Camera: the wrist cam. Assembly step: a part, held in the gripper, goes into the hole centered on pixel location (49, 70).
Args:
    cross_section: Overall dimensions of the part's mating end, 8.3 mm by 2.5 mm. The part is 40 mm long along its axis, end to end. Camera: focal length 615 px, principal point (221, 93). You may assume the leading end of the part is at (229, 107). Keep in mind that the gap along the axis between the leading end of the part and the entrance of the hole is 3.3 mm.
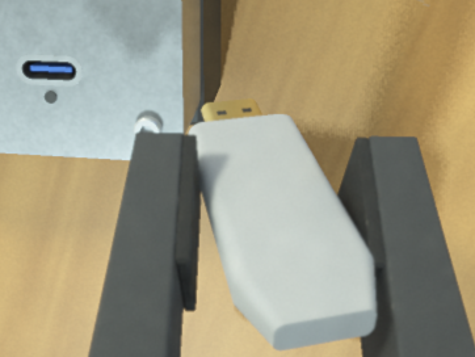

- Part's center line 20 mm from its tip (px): (266, 193)
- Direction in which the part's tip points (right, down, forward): [-0.21, -0.50, 0.84]
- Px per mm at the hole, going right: 6.2
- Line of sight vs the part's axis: 34°
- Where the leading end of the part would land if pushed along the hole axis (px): (231, 99)
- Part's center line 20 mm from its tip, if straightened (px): (210, 162)
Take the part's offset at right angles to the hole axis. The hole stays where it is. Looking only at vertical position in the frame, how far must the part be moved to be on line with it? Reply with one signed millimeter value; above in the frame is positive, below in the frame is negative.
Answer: +3.7 mm
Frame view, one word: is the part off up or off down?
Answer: down
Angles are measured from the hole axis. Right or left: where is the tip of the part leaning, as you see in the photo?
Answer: left
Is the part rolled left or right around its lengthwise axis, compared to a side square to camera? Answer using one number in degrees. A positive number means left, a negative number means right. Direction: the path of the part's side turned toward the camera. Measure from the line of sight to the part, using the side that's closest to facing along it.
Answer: -21
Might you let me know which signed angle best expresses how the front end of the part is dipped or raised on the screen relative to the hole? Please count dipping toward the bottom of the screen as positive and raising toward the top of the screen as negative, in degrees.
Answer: -12°
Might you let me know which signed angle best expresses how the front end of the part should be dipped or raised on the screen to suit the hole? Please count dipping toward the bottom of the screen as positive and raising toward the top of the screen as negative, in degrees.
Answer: +12°
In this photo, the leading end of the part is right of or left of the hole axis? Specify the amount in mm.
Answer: 28.5 mm right
